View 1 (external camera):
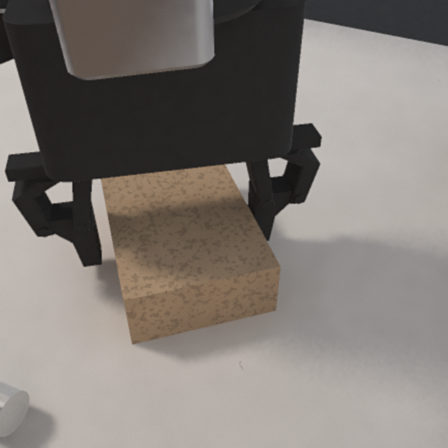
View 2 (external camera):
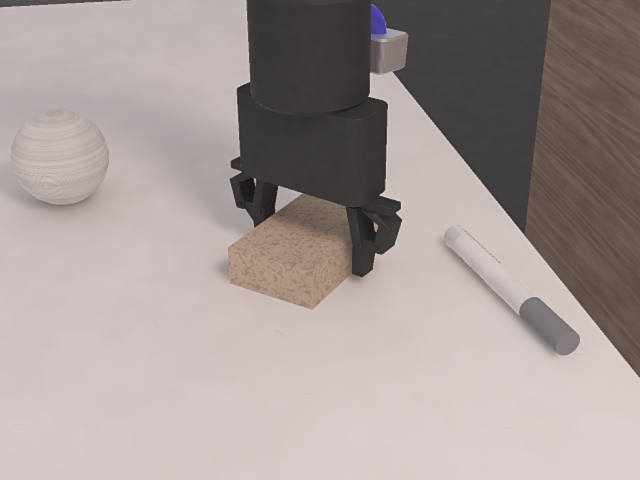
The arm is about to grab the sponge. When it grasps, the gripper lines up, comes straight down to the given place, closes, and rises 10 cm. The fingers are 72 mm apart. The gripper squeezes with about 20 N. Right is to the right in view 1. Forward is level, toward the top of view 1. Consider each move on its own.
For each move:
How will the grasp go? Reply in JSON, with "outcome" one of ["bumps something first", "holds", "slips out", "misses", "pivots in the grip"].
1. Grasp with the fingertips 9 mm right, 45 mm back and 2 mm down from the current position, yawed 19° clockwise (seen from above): {"outcome": "slips out"}
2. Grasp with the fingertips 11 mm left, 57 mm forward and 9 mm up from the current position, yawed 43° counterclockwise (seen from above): {"outcome": "bumps something first"}
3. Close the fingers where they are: {"outcome": "holds"}
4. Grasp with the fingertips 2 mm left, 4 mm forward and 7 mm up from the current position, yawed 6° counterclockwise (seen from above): {"outcome": "holds"}
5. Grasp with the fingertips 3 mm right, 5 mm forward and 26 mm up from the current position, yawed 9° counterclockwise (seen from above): {"outcome": "misses"}
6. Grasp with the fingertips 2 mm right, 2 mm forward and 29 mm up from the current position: {"outcome": "misses"}
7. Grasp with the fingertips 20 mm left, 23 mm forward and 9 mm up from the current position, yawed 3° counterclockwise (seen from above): {"outcome": "bumps something first"}
